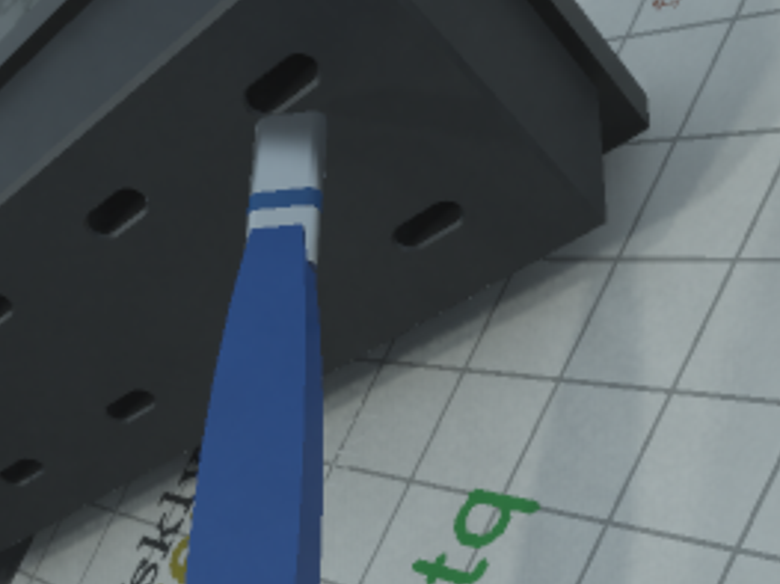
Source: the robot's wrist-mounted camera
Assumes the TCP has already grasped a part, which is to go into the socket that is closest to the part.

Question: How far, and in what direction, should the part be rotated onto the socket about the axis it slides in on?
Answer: 29 degrees counterclockwise

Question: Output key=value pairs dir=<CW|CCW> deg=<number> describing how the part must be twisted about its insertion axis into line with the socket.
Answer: dir=CCW deg=29

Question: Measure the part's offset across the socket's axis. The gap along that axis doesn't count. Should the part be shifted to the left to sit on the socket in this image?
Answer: Yes

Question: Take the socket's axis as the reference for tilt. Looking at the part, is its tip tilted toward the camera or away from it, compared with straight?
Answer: toward

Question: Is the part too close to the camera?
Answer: No.

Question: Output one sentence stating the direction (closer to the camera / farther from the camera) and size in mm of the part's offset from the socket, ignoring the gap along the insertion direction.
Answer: The part is 1.1 mm farther from the camera.
